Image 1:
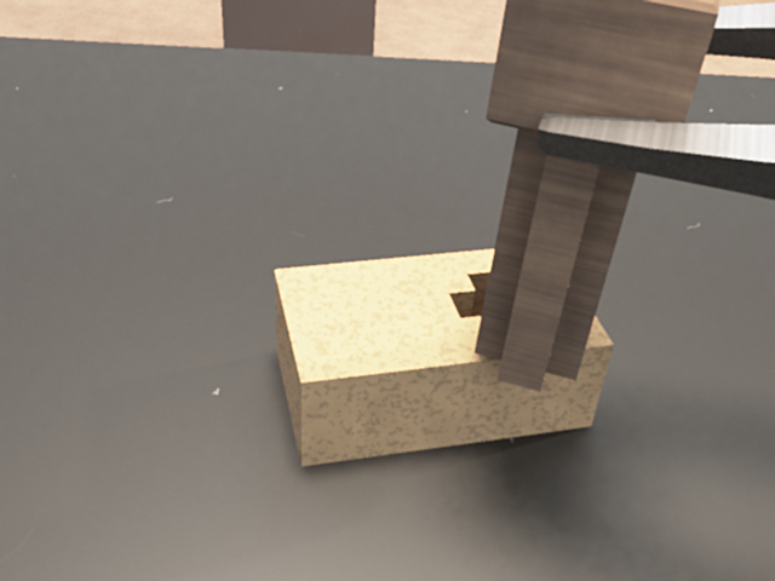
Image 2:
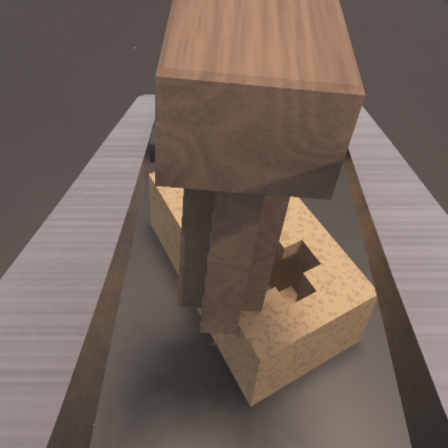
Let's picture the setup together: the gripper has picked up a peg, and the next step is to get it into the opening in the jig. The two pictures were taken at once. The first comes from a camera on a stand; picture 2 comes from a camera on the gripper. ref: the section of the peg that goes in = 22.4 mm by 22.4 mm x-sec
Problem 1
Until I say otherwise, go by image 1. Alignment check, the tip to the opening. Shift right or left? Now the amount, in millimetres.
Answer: Left, 8.3 mm
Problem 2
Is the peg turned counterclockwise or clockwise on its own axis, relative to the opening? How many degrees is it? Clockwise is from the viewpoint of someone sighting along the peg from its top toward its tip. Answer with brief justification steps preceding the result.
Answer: Across its tip, its midline runs from (478, 340) to (579, 367)
Matched to the opening, that would run from (479, 358) to (575, 349)
So it's rolled about 31° clockwise
Final answer: Clockwise, 31 degrees
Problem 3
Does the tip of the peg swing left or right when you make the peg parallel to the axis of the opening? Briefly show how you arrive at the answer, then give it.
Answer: Tip at (528, 353)
50 mm back along its center line: (577, 150)
If it were straight, that would be at (569, 151)
The difference has a component of 8.5 px right
At about 5.48 px/mm, that's 8.5 / 5.48 = 1.6 mm
Its top leans asin(1.6 / 50) = 2° that way, so its tip points left
Final answer: Right
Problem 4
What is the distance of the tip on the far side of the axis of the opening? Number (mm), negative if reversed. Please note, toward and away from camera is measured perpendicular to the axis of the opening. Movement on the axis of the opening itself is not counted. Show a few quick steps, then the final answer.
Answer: Image 1: tip at (528, 353), opening at (500, 300)
Image 2: tip at (219, 293), opening at (280, 266)
Let g be the gap along the axis, d the offset away from image 1's camera, and s the offset to the right in image 1
s ≈ 8.3 mm
In image 1 it looks -10.4 mm out along the axis: 0.79 g + 0.61 d - 0.01 s = -10.4
In image 2 it looks -14.3 mm across the axis (right is positive): 0.95 d + 0.31 s = -14.3
Solving: g = 0.7 mm, d = -17.8 mm
Final answer: -17.8
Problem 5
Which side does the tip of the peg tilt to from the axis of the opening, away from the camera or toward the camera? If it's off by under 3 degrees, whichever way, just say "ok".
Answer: ok
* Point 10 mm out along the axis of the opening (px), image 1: (506, 266)
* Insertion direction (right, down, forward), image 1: [-0.05, 0.78, 0.62]
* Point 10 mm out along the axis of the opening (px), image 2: (284, 245)
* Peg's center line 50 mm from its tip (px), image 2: (239, 166)
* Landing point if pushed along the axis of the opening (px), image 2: (219, 294)
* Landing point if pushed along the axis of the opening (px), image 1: (527, 355)
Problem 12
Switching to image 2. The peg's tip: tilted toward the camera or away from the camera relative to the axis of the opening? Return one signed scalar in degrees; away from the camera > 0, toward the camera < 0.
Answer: 1
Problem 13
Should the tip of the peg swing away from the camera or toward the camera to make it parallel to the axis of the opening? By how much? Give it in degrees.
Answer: Toward, 1 degree
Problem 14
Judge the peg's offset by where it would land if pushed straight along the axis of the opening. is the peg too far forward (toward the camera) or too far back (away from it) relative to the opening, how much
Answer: too far forward, 12.1 mm
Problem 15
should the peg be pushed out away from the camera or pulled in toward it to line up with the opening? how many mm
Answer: pushed out away from the camera, 12.1 mm
